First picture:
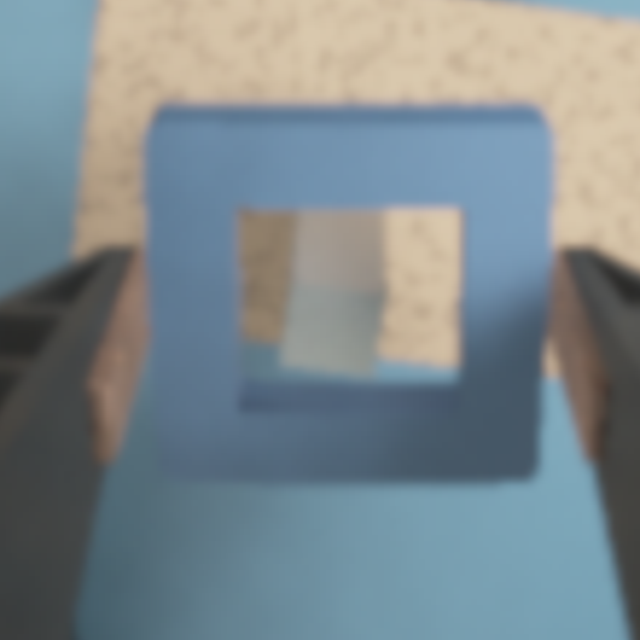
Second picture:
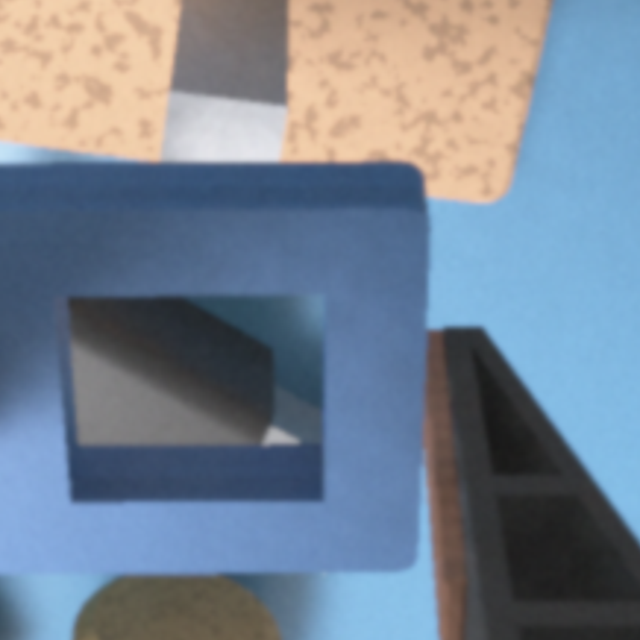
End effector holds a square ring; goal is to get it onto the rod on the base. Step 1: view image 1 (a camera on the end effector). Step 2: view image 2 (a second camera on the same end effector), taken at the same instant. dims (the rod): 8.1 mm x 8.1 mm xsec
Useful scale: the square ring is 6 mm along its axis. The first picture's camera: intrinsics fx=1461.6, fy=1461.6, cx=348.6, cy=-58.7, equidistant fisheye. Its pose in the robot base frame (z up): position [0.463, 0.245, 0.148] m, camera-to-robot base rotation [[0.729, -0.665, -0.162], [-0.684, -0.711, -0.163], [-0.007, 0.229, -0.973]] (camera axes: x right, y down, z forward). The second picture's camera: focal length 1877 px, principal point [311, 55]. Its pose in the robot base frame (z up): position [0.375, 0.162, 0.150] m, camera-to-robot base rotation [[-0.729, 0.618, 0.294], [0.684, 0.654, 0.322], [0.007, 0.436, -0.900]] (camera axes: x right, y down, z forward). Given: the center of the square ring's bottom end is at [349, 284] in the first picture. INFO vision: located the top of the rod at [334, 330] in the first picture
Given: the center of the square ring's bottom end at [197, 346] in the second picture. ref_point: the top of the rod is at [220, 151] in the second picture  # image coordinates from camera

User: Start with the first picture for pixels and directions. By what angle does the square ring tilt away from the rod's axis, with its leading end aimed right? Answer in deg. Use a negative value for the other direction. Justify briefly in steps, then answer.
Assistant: Leading end at [349, 284]
10 mm back along its center line: [348, 340]
If it were straight, that would be at [348, 347]
The difference has a component of 0.6 px left
At about 14.27 px/mm, that's 0.6 / 14.27 = 0.0 mm
Its rear end leans asin(0.0 / 10) = 0° that way
So: 0
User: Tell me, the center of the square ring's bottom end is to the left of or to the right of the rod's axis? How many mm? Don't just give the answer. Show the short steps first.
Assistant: Leading end at [349, 284], rod at [334, 330]
Gap along the axis ≈ 9.7 mm
Pushed straight on, it lands at [350, 231]
Its miss has a component of 13.6 px right
Scale that way ≈ 11.94 px/mm
Offset = 13.6 / 11.94 = 1.1 mm
So: 1.1 mm right
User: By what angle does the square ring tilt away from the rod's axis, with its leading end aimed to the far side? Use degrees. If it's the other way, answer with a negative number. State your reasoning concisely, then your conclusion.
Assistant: If it were straight, the square ring would be seen about 27° from end-on
It's seen about 23° from end-on
Its rear end leans 27 - 23 = 4° to the near side, so its leading end points to the far side
So: 4
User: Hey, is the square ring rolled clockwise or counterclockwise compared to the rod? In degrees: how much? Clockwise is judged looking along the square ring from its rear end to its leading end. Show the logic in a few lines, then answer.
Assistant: Across its leading end, its midline runs from [159, 281] to [540, 283]
Matched to the rod, that would run from [160, 255] to [536, 309]
So it's rolled about 9° counterclockwise
So: 9° counterclockwise
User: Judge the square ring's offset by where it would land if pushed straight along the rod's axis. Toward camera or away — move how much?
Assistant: 9.4 mm away from the camera.
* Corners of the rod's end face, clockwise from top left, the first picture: [293, 282], [388, 295], [373, 377], [280, 364]
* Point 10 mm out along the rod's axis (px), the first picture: [332, 390]
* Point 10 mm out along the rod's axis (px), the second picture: [215, 227]
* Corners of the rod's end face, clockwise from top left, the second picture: [168, 91], [288, 107], [271, 209], [154, 194]
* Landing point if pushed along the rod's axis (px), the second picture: [204, 267]
